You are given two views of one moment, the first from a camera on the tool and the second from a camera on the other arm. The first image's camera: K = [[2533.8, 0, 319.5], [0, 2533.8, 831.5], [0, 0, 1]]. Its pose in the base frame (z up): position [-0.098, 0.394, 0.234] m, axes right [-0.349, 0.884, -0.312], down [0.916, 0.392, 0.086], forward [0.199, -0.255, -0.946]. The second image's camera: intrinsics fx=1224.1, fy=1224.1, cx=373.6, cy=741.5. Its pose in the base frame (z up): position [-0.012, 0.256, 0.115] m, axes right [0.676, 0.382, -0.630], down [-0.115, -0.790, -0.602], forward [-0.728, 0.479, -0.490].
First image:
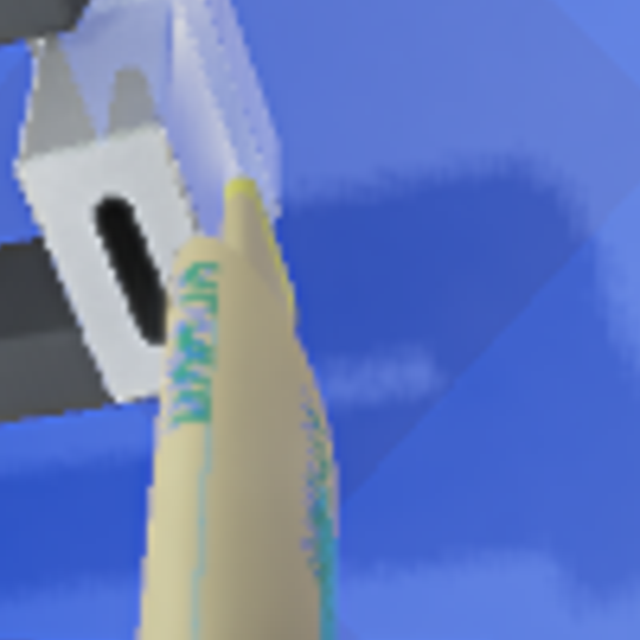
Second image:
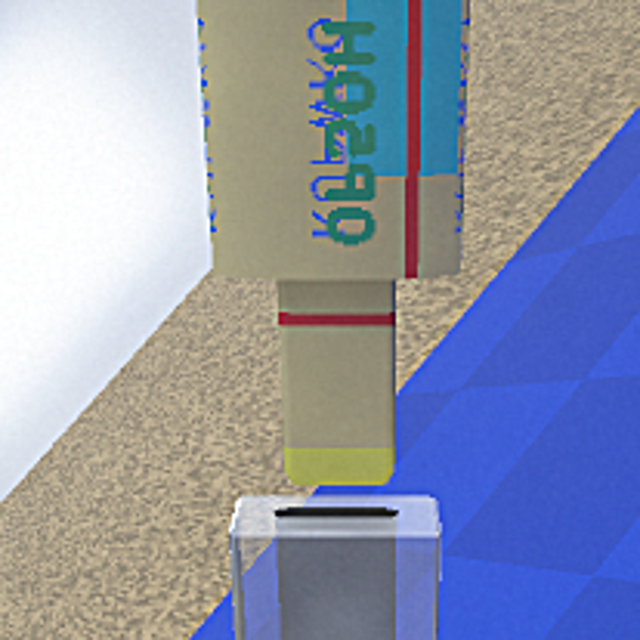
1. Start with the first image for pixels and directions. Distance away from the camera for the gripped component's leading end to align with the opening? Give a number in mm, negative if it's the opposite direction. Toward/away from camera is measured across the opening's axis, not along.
3
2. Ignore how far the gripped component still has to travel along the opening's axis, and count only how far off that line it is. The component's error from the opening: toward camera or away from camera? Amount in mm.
Toward camera, 3 mm.
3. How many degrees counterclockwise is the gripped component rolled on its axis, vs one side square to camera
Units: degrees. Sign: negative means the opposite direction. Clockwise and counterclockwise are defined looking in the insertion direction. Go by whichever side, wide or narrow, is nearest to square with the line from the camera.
19
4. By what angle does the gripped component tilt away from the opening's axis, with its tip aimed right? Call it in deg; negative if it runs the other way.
0
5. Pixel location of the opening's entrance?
(136, 272)
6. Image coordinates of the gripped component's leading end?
(261, 240)
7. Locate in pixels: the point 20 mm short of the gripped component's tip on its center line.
(255, 402)
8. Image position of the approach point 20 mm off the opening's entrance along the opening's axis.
(117, 435)
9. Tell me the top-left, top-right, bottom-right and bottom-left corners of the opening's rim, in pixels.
(89, 205), (124, 195), (181, 337), (147, 346)
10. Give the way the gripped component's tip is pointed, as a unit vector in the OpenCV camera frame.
[0.00, -0.66, 0.75]
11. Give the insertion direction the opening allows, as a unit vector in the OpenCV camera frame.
[0.00, -0.66, 0.75]
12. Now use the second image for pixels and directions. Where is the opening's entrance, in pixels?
(335, 512)
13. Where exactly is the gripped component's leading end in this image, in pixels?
(339, 482)
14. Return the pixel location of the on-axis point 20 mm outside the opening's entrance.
(332, 286)
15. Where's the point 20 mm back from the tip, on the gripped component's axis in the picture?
(336, 268)
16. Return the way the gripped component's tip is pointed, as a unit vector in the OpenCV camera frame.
[0.00, 0.87, 0.49]
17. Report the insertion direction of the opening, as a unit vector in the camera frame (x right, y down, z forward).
[0.00, 0.87, 0.49]
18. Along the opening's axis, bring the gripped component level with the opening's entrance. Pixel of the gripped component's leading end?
(339, 483)
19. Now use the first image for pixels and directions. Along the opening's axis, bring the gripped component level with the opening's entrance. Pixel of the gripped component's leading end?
(261, 239)
